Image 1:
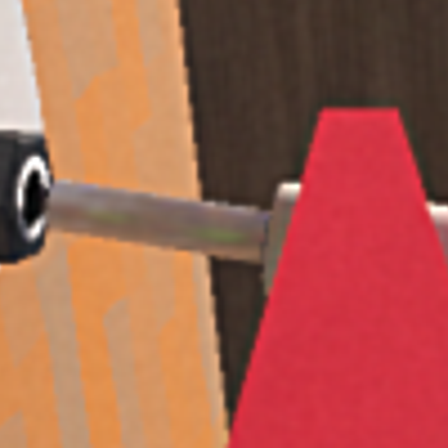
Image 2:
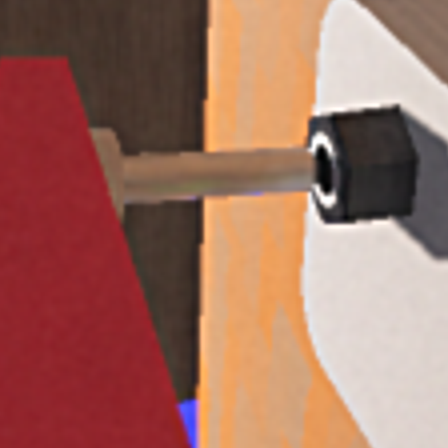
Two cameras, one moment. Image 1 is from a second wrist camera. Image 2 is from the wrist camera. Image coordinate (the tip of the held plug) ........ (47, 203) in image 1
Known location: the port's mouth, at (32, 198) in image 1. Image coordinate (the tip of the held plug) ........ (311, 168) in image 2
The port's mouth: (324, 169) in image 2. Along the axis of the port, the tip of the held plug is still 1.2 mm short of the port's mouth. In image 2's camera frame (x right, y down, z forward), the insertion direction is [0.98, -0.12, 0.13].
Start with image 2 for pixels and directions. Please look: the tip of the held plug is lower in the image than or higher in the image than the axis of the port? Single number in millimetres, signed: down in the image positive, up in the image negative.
-0.2
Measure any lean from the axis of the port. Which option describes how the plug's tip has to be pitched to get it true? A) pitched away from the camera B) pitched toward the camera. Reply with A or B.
B
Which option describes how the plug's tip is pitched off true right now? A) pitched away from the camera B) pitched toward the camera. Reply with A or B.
A
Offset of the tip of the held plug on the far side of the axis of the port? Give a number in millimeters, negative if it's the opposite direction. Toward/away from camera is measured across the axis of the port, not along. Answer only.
-0.2
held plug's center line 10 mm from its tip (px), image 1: (173, 223)
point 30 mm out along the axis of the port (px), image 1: (420, 230)
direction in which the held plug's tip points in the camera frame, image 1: [-0.98, -0.15, 0.12]
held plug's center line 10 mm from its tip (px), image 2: (201, 175)
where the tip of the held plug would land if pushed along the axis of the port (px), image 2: (324, 167)
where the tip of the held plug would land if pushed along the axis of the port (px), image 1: (32, 202)
